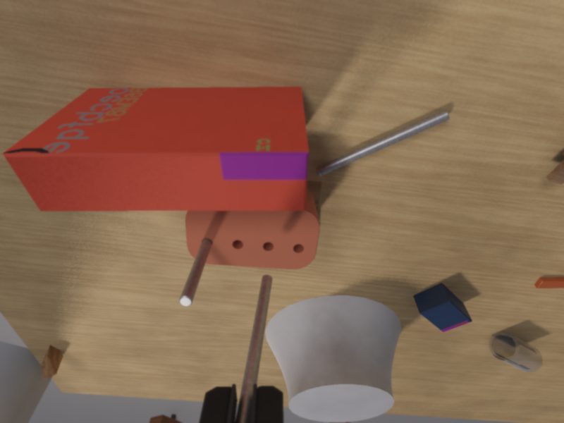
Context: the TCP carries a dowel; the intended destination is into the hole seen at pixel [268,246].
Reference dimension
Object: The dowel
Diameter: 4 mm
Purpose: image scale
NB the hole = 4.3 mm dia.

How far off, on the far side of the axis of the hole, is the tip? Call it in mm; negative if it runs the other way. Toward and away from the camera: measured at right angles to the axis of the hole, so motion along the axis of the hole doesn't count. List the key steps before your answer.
Tip at x=267, y=277, hole at x=268, y=246
Gap along the axis ≈ 11.5 mm
Pushed straight in, it lands at x=268, y=259
Its miss has a component of 12.9 px away from the camera
Scale that way ≈ 2.05 px/mm
Offset = 12.9 / 2.05 = 6.3 mm
So: 6.3
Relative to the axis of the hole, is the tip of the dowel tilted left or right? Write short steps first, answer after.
Tip at x=267, y=277
30 mm back along its center line: x=254, y=352
If it were straight, that would be at x=264, y=343
The difference has a component of 9.3 px left
At about 3.38 px/mm, that's 9.3 / 3.38 = 2.8 mm
Its rear end leans asin(2.8 / 30) = 5° that way, so its tip points right
So: Right
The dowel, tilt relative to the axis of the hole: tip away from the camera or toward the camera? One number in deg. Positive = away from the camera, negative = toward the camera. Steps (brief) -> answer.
If it were straight, the dowel would be seen about 39° from end-on
It's seen about 48° from end-on
Its rear end leans 48 - 39 = 9° away from the camera, so its tip points toward the camera
So: -9
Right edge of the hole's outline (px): x=273, y=246
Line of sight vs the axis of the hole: 34°
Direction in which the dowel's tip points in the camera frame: [0.09, -0.58, 0.81]
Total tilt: 10°
